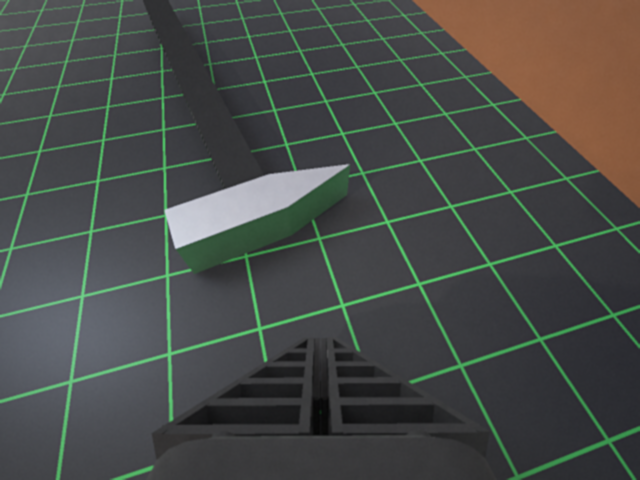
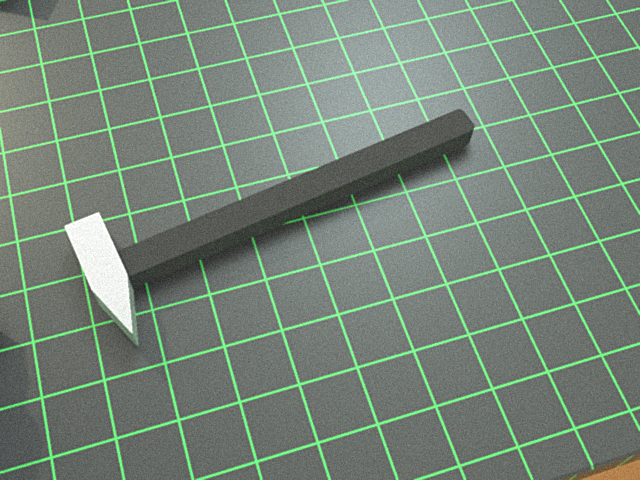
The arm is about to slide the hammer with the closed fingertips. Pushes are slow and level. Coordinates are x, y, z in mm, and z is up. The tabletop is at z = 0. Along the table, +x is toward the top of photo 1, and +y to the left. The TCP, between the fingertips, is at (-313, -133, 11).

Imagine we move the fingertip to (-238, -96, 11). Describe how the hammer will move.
It slides along with almost no turn.
